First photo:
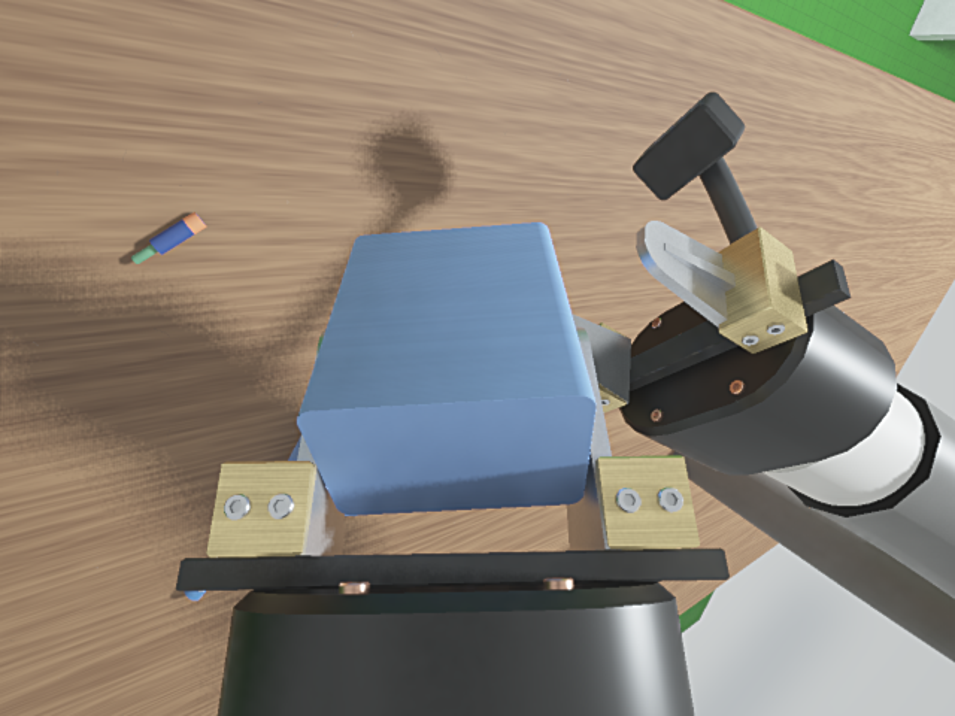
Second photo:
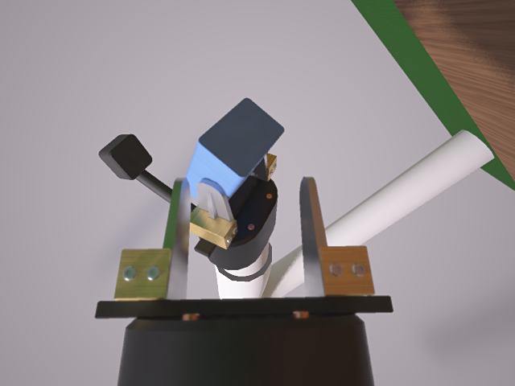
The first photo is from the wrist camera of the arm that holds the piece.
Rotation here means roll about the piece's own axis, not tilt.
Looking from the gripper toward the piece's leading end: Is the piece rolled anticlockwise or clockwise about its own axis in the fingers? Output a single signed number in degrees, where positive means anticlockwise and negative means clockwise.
5

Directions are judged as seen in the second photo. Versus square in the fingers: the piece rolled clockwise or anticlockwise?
Clockwise
